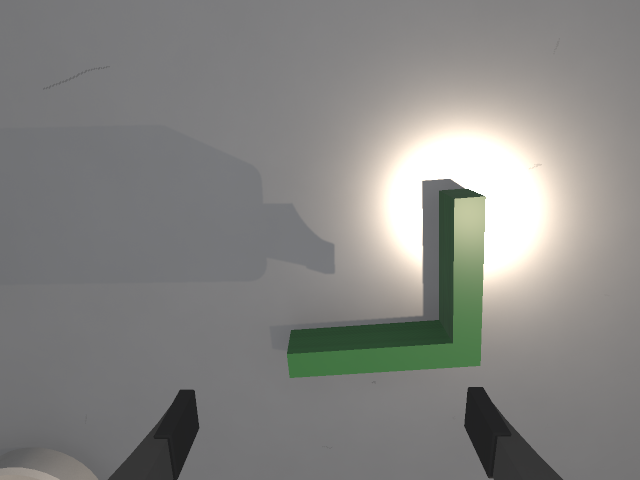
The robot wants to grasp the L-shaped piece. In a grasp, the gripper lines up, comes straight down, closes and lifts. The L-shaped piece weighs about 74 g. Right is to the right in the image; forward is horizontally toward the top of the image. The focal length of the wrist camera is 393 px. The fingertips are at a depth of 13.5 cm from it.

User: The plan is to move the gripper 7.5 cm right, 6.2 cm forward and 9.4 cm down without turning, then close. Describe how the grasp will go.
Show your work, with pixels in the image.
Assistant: Open fingertips: [383, 189] and [559, 186]
Their height above the table: 1.5 cm
Way in: clear.
The fingers overlap it by 1.3 cm from their tips.
Width at the pads: 1.5 cm
Once gripped, the pads press on it head-on.
Weight: about 74 g
Center of mass: [413, 313], 7.3 cm horizontally from the middle of where it's gripped
The pads can hold that.
Answer: It's held firmly, and lifts cleanly.

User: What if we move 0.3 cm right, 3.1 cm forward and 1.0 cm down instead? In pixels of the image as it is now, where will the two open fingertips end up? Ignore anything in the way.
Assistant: [208, 313] and [474, 310]

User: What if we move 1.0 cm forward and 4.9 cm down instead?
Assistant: [229, 317] and [430, 314]

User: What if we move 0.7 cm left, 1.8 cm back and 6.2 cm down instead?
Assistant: [224, 355] and [405, 353]
